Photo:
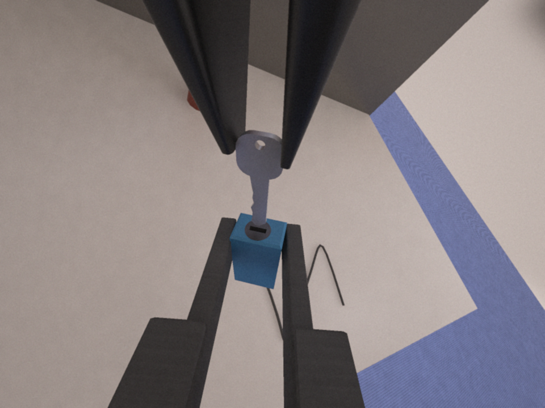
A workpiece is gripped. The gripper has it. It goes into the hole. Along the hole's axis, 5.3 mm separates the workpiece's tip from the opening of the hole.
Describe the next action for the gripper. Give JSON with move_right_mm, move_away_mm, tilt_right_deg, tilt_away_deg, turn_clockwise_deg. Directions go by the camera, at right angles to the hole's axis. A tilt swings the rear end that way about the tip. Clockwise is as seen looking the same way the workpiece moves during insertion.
{"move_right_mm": 0.2, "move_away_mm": 0.0, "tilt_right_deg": 0, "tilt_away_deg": 0, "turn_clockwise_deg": 0}

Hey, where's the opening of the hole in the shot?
(257, 229)

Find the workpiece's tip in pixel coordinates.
(257, 223)

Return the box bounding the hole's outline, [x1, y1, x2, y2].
[248, 225, 266, 233]

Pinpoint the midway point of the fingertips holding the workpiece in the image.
(261, 150)

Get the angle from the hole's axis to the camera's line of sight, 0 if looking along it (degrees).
37.1 deg

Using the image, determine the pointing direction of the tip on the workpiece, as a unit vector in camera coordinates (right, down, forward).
[-0.08, 0.70, 0.71]

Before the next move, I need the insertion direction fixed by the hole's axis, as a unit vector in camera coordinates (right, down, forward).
[-0.08, 0.70, 0.71]

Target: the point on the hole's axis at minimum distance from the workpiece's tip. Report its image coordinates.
(258, 223)

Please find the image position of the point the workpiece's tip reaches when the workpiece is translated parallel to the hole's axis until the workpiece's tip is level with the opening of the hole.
(257, 229)
